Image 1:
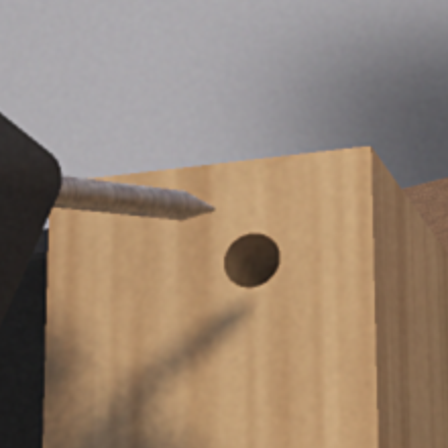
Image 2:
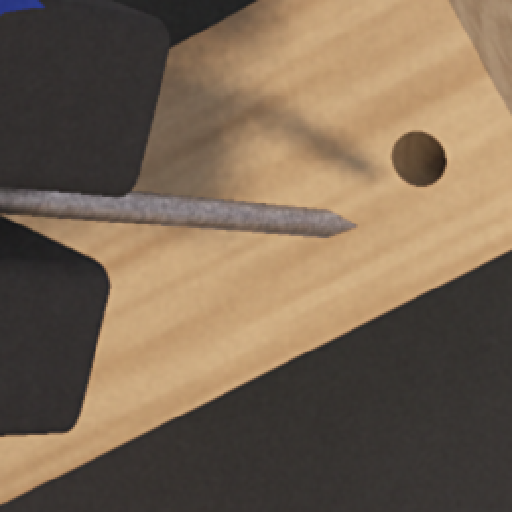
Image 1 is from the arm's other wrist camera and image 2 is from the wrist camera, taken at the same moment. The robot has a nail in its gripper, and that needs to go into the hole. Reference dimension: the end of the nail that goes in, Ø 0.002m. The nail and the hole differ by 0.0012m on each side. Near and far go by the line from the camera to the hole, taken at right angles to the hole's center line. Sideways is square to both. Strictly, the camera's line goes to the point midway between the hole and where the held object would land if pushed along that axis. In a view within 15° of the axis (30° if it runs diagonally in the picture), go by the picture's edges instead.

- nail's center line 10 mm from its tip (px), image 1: [102, 196]
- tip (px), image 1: [213, 209]
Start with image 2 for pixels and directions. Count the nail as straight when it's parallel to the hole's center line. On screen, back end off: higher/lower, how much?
Higher, 24°
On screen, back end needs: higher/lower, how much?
Lower, 24°
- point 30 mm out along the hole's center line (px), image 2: [259, 249]
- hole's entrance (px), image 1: [251, 260]
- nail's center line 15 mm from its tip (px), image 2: [189, 212]
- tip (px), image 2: [356, 226]
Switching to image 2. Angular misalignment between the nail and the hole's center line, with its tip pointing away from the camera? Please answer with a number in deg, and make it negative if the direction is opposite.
-13
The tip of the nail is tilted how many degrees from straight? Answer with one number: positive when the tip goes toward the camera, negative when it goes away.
+13°
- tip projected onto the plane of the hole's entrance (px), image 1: [277, 274]
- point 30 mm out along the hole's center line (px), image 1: [80, 88]
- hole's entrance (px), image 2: [418, 159]
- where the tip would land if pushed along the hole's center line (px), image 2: [417, 189]
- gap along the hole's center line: 1.3 cm
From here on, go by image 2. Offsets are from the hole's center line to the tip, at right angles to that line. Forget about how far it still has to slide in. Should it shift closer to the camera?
Yes
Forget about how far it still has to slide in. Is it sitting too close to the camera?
No
